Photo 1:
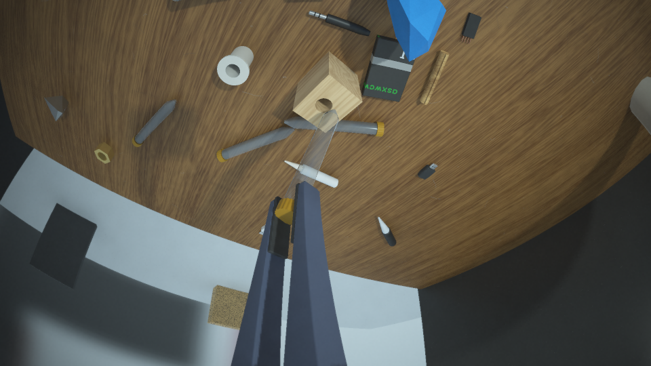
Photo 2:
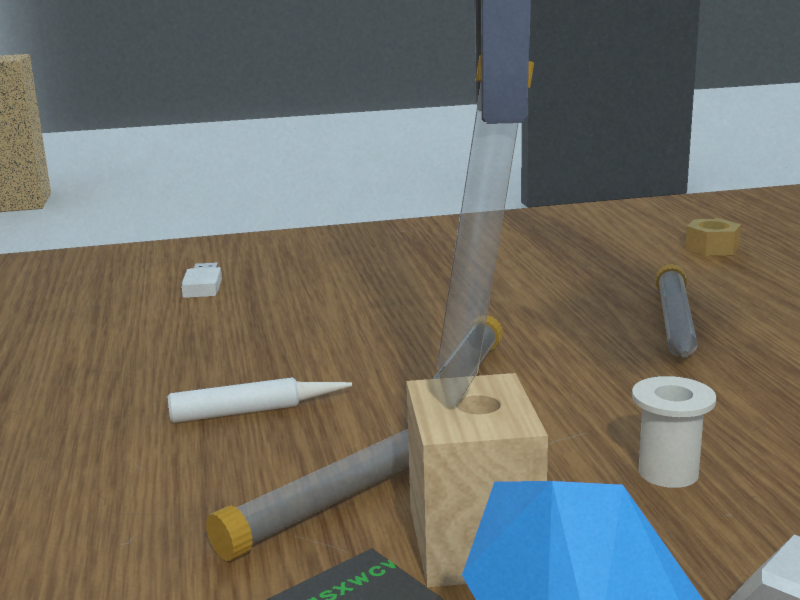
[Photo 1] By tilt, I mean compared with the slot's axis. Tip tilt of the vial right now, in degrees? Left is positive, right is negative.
-15°
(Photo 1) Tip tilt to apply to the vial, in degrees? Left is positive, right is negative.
+15°
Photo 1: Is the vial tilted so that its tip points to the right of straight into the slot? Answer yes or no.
yes
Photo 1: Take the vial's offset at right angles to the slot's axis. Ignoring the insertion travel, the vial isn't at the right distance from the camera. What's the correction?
Bring it closer to the camera.
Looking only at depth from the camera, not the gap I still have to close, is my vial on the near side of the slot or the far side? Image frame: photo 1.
It's on the far side.
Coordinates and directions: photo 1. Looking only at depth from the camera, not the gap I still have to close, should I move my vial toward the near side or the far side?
Toward the near side.
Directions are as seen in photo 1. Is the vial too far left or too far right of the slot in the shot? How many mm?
Right, 7.6 mm
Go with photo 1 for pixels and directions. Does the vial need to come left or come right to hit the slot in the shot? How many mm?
Left, 7.6 mm
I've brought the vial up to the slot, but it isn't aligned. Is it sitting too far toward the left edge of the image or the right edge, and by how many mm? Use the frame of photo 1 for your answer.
The right edge, 7.6 mm
